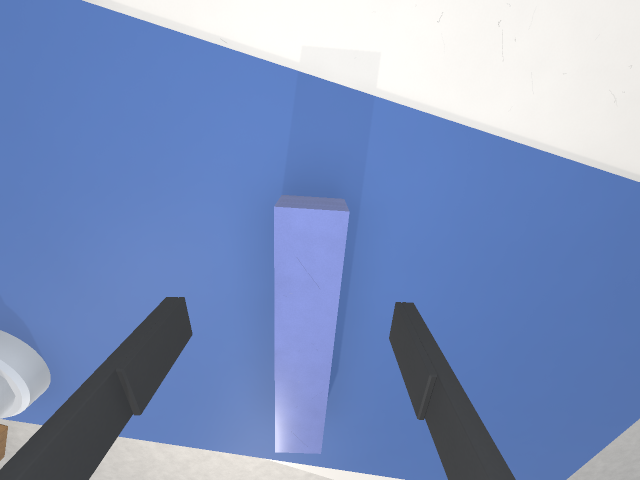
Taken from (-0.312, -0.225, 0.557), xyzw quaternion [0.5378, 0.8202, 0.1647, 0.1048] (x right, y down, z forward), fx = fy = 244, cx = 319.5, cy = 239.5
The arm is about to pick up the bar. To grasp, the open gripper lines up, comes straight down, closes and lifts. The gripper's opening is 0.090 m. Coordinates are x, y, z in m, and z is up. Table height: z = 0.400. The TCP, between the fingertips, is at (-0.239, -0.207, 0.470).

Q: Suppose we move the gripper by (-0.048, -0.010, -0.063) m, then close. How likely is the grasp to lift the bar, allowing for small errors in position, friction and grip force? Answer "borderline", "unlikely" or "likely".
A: borderline

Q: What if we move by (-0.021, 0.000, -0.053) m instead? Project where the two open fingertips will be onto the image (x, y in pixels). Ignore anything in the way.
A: (238, 232) and (384, 236)

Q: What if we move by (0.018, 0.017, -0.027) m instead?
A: (235, 317) and (389, 321)

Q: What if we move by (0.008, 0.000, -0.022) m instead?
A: (205, 300) and (372, 304)

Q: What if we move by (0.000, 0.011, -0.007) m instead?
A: (219, 313) and (406, 317)
